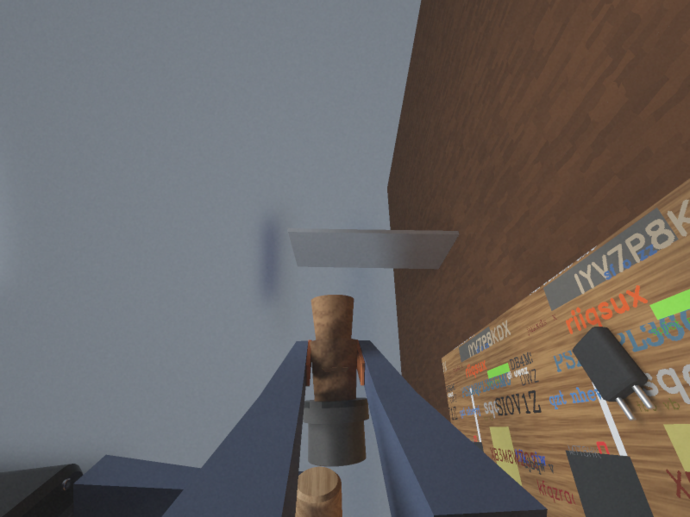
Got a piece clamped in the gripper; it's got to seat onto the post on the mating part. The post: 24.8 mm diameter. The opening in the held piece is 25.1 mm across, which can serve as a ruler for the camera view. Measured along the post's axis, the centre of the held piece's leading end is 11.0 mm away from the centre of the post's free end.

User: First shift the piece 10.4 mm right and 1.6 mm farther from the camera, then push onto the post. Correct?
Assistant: No. That move goes the wrong way. Tilt the piece's rear end 21 degrees closer to the camera, pivoting on its leading end. Move the piece 10.4 mm left and 1.6 mm farther from the camera. Then push it straight on.
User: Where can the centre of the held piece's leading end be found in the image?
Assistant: (337, 459)
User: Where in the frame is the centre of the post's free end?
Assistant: (317, 480)
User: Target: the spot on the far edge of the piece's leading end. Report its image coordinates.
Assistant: (336, 452)
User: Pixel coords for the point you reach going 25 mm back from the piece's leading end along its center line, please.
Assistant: (335, 404)
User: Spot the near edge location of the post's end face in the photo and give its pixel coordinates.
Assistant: (316, 496)
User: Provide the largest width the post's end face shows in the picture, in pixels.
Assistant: 41
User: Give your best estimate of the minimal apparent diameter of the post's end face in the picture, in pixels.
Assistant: 29
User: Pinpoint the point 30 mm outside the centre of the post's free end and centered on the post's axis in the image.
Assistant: (316, 420)
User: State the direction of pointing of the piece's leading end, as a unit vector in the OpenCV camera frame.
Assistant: [0.04, 0.92, -0.40]
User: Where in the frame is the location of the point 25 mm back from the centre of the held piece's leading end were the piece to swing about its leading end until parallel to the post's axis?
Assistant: (335, 409)
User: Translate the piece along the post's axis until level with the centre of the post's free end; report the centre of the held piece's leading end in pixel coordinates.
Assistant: (337, 481)
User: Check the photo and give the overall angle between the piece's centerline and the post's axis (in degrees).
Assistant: 21
